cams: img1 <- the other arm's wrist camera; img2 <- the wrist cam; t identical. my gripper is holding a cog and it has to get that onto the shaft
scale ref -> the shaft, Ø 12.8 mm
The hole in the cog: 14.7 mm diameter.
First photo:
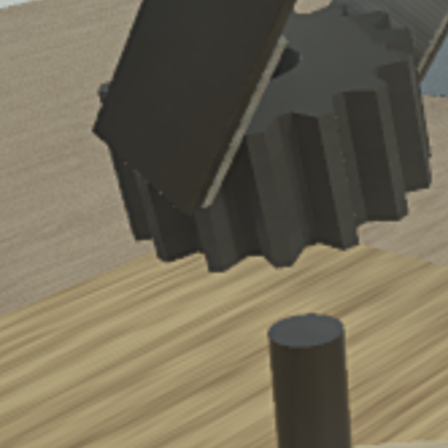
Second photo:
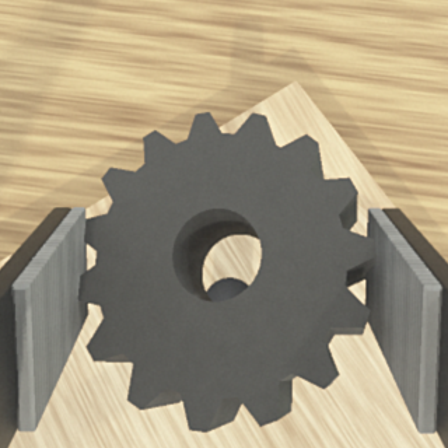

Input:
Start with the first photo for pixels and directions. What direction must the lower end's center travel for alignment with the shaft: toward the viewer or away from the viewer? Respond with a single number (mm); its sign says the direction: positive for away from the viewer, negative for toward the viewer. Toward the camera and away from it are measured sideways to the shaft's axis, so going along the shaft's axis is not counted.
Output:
-3.9
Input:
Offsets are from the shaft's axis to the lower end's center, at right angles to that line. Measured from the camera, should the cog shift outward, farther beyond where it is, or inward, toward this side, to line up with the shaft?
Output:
Inward
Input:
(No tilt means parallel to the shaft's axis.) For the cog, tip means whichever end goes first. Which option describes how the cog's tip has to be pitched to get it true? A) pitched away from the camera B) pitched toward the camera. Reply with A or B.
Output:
B
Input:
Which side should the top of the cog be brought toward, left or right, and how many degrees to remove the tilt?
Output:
Right, 7°
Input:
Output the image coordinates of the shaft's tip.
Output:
(305, 329)
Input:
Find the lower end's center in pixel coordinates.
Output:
(281, 188)
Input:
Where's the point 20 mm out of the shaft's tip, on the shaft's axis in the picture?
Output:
(297, 216)
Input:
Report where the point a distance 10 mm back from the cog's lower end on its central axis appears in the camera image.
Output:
(269, 134)
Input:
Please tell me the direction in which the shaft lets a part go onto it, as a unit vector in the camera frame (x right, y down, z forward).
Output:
[0.06, 0.96, 0.28]
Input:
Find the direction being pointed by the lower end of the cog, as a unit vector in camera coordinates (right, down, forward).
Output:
[0.17, 0.89, 0.43]
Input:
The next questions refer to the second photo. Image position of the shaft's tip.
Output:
(229, 306)
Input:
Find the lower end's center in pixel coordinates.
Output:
(239, 273)
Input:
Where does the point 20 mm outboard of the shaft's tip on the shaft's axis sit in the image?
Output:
(230, 297)
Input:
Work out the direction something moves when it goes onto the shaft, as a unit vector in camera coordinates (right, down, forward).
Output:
[0.01, 0.43, 0.90]
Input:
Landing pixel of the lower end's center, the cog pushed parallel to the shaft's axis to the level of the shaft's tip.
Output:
(237, 287)
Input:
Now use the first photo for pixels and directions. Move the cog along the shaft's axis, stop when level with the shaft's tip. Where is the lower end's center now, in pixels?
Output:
(291, 321)
